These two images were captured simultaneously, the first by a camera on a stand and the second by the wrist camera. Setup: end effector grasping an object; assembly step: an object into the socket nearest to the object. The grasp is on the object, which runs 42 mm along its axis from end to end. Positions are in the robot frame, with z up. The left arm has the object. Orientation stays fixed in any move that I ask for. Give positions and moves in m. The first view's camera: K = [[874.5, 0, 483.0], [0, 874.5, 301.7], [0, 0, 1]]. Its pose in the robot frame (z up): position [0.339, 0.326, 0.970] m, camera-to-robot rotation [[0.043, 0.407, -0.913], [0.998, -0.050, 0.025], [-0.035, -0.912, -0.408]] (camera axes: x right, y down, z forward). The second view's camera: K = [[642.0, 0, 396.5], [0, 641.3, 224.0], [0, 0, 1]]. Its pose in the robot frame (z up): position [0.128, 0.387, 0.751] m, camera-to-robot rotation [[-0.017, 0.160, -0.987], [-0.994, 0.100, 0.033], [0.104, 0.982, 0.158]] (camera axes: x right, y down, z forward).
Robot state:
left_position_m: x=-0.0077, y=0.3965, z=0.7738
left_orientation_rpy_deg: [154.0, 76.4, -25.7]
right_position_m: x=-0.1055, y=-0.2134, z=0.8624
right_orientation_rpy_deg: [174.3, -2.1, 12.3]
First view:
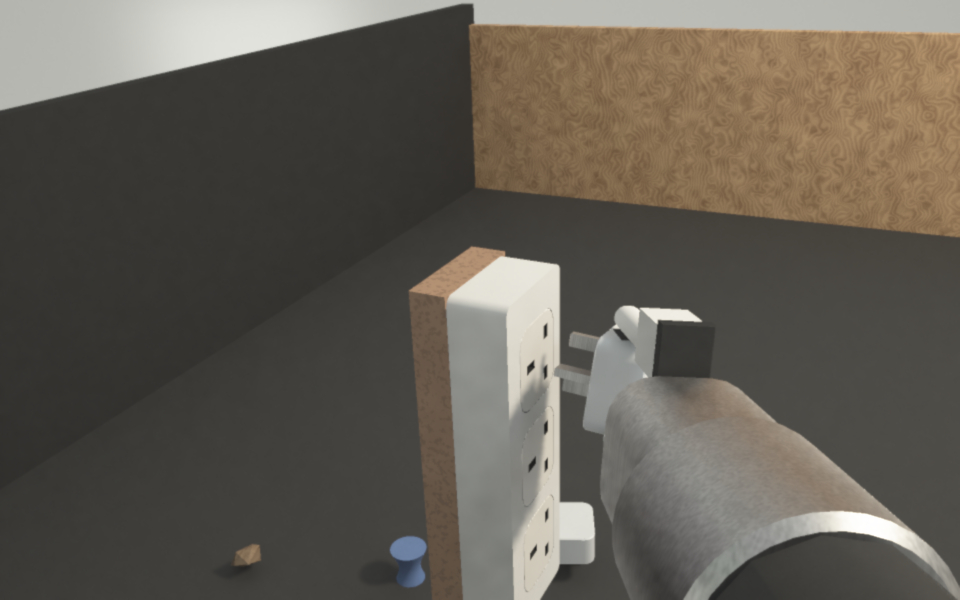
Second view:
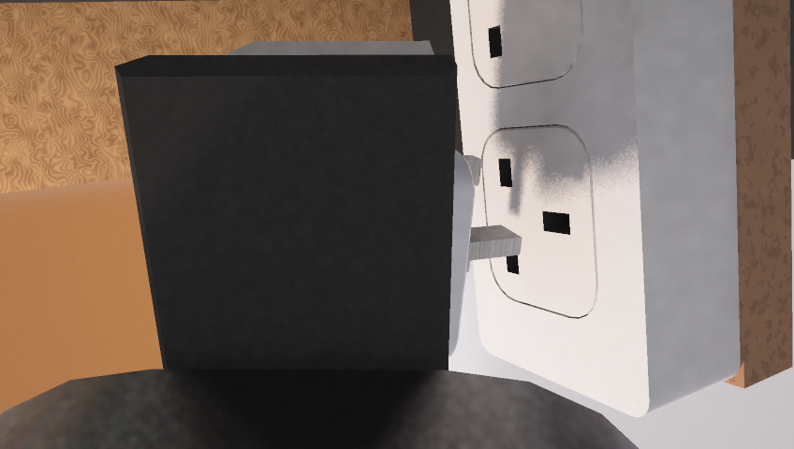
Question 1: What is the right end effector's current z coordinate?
0.8624
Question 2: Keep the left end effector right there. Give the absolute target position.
x=-0.0077, y=0.3965, z=0.7738
